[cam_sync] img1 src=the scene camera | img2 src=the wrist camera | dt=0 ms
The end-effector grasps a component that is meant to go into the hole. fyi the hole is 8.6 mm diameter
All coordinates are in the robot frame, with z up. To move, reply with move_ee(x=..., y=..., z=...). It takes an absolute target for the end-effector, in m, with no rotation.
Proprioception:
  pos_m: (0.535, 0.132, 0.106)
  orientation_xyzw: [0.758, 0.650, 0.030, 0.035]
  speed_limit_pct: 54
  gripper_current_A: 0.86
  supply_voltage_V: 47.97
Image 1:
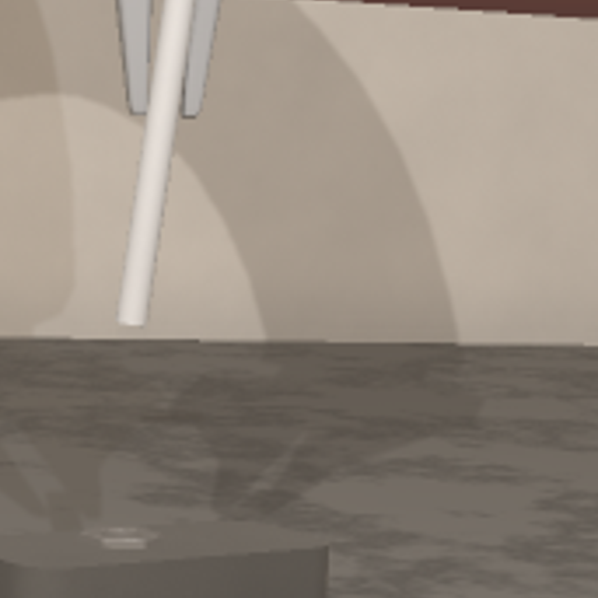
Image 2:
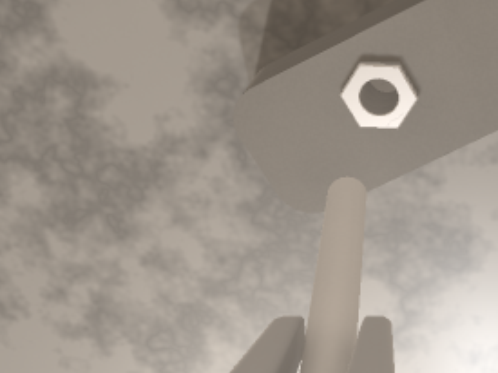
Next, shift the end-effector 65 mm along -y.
move_ee(x=0.535, y=0.067, z=0.106)
